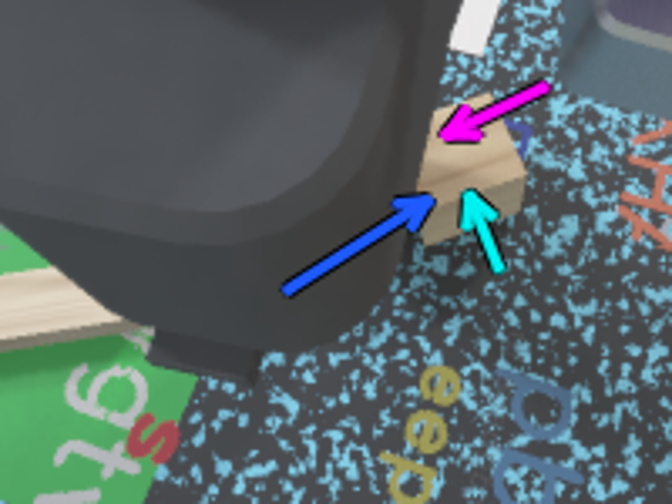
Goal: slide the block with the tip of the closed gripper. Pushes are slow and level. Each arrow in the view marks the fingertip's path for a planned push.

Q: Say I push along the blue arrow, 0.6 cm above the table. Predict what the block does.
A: It slides along with almost no turn.
